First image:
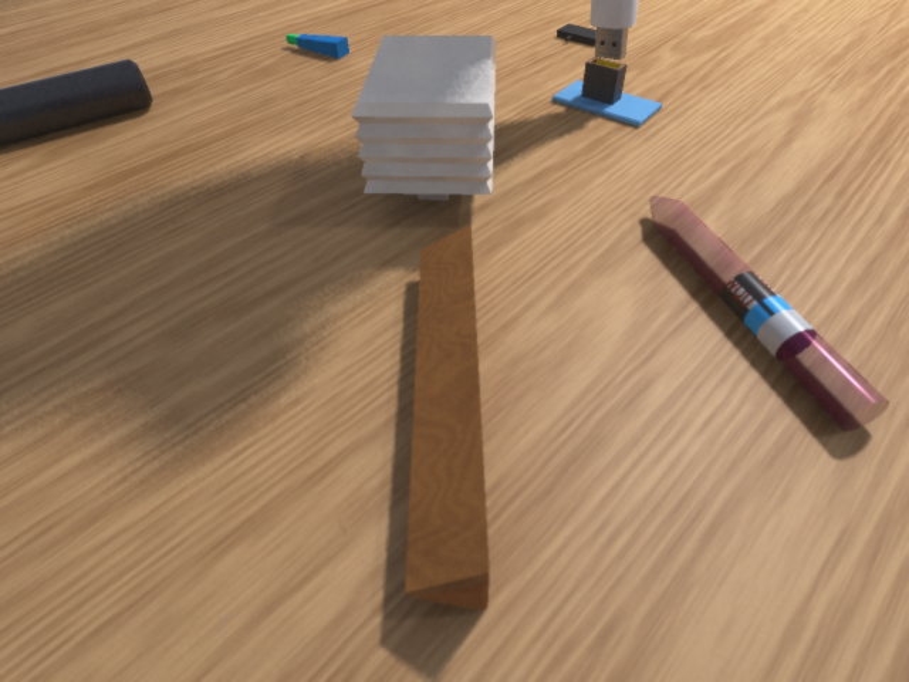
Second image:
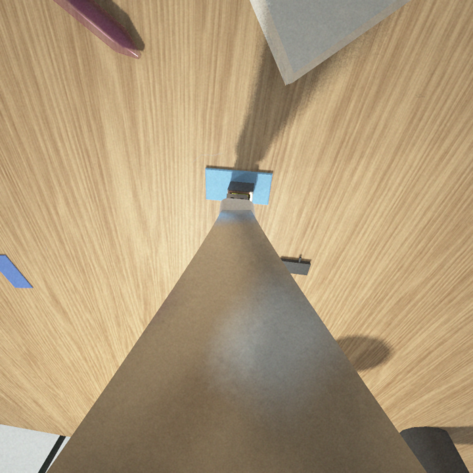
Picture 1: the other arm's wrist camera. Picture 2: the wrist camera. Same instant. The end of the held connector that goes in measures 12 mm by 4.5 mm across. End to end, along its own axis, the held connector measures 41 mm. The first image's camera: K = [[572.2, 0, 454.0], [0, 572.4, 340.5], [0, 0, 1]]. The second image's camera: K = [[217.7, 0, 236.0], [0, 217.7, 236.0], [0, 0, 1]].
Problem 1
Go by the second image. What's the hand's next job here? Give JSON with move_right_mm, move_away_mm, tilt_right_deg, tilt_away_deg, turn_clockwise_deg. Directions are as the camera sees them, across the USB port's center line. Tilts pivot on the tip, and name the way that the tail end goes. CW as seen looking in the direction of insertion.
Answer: {"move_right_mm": 1.6, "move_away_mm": 0.5, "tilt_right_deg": -6, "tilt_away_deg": 0, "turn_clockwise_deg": -2}

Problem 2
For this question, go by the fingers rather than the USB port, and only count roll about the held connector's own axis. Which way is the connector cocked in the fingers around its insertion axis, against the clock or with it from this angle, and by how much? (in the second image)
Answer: With the clock, 5°

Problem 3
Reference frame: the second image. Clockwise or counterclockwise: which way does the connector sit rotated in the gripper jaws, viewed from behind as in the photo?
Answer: Clockwise
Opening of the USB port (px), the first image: (606, 63)
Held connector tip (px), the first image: (610, 56)
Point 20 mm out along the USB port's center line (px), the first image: (614, 10)
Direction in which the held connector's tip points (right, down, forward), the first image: [0.10, 0.73, 0.67]
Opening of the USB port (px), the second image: (239, 196)
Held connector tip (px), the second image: (236, 197)
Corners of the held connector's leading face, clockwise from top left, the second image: (226, 193), (247, 194), (246, 202), (226, 200)
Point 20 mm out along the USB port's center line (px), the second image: (236, 212)
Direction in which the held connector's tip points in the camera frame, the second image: [0.00, -0.57, 0.82]
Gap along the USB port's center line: 3 mm
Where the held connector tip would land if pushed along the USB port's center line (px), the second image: (237, 195)
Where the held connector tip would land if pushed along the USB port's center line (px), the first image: (608, 64)
